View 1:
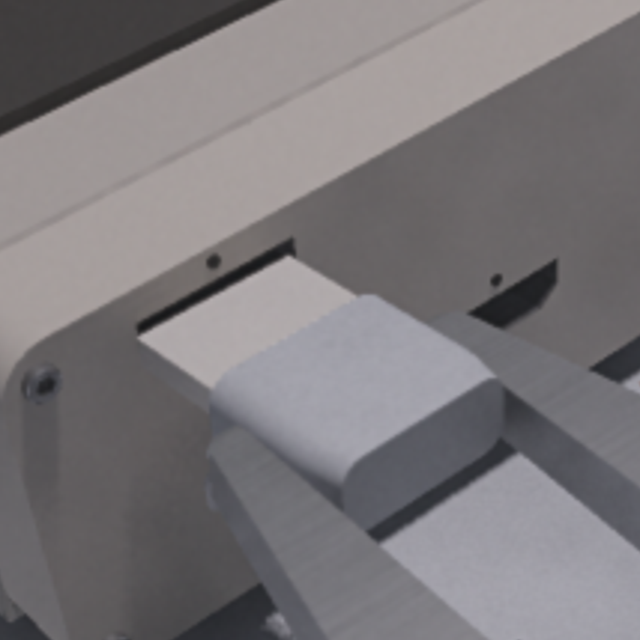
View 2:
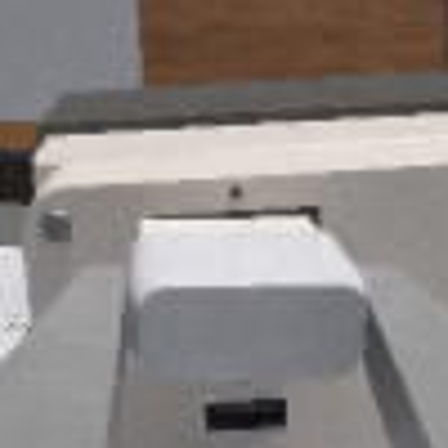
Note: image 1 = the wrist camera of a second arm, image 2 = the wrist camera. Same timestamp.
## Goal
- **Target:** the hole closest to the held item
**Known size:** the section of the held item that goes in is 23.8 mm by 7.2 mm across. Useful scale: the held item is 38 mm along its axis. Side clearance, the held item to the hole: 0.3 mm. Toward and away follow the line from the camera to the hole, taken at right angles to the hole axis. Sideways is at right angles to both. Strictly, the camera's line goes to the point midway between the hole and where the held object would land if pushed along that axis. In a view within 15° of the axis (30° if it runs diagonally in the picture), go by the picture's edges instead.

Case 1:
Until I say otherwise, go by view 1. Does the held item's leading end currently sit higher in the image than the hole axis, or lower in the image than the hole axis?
Lower
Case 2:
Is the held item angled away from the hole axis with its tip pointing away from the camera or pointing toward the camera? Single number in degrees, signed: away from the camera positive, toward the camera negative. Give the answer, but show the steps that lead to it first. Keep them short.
If it were straight, the held item would be seen about 47° from end-on
It's seen about 48° from end-on
Its tail end leans 48 - 47 = 1° away from the camera, so its tip points toward the camera
Answer: -1
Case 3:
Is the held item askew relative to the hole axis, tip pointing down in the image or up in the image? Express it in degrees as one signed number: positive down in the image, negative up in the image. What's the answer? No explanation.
3
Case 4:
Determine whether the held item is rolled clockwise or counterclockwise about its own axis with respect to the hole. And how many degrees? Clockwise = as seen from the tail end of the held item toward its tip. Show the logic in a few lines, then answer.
Across its tip, its midline runs from (139, 360) to (290, 278)
Matched to the hole, that would run from (140, 365) to (289, 274)
So it's rolled about 3° clockwise
Answer: Clockwise, 3°
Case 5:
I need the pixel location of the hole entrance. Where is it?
(220, 303)
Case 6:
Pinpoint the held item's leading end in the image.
(216, 318)
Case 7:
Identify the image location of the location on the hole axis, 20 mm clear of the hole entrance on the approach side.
(320, 376)
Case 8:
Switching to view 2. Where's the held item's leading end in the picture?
(224, 242)
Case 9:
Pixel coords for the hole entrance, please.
(238, 236)
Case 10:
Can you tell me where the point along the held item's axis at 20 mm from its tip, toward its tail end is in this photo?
(238, 284)
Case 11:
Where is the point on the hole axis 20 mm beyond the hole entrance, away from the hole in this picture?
(246, 280)
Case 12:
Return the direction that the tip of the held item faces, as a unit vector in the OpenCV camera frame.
[-0.04, -0.15, 0.99]
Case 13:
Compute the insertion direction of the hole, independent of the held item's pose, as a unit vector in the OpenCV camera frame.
[0.01, -0.18, 0.98]
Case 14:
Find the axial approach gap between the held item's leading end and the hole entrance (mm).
1.9 mm
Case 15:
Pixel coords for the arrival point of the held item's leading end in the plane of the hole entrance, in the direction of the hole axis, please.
(224, 239)
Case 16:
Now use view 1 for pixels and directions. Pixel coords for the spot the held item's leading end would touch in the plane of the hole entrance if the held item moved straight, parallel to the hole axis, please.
(207, 311)
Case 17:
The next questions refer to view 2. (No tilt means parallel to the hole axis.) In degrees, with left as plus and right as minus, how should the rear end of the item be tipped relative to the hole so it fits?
+3°
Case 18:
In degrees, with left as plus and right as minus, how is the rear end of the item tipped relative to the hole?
-3°
